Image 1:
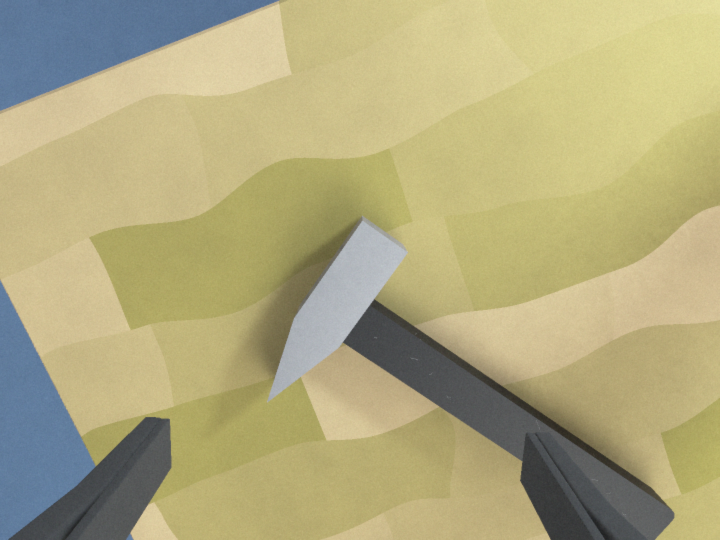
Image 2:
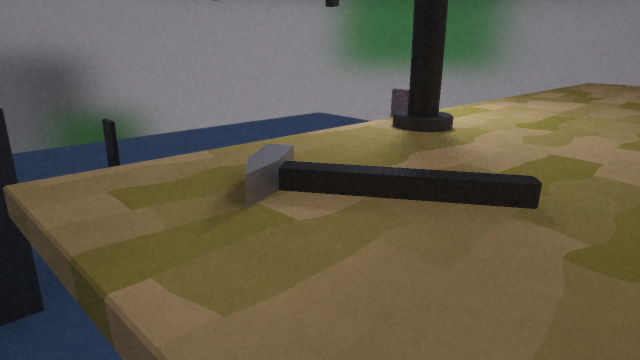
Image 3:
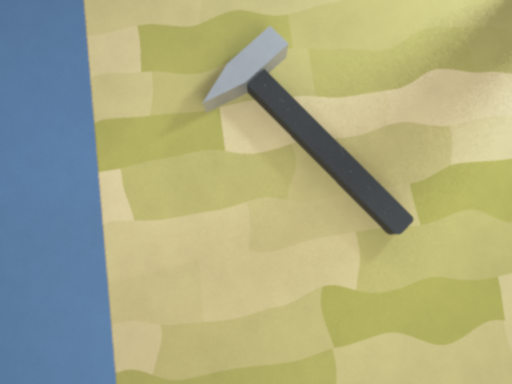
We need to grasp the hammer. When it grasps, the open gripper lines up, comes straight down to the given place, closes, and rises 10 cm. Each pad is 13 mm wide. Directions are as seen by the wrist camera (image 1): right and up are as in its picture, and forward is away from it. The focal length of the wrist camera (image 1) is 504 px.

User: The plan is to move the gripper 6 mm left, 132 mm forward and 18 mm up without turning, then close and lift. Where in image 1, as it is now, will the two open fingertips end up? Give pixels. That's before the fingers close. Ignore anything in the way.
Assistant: [256, 318] and [427, 325]

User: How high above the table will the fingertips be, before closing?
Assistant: 15 mm

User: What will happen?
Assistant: It's held firmly, and lifts cleanly.

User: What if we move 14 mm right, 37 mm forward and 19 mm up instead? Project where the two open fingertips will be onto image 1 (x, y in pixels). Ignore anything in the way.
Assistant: [259, 343] and [528, 354]
